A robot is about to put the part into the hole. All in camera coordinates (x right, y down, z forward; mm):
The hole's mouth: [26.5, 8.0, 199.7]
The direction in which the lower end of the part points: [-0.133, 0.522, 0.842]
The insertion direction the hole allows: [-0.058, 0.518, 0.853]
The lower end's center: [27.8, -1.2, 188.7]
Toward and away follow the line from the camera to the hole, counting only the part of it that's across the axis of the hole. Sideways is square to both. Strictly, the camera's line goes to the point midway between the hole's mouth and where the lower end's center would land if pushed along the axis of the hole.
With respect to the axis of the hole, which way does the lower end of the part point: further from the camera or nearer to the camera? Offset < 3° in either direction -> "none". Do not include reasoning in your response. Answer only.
none

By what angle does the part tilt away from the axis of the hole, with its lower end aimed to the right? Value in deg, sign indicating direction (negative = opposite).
-4

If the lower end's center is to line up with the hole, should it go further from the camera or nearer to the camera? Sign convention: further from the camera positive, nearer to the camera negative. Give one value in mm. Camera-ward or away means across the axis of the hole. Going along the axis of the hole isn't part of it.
-2.2
